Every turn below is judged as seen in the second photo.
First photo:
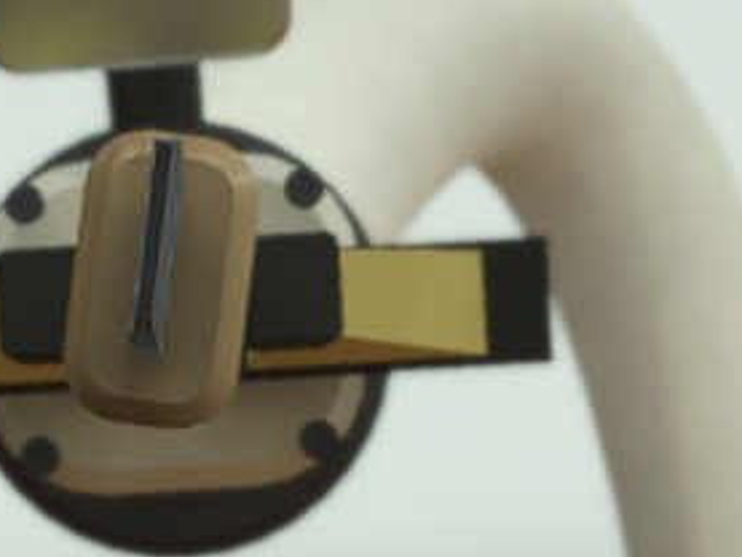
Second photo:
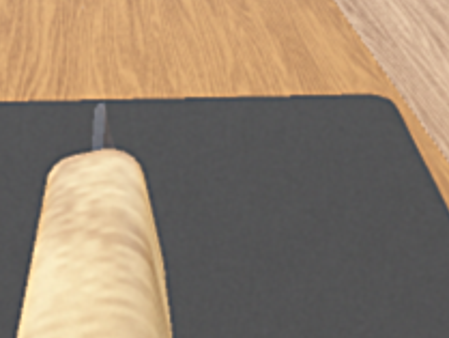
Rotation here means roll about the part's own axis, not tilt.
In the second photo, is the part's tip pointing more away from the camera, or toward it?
away

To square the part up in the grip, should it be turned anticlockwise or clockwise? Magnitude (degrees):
11 deg clockwise
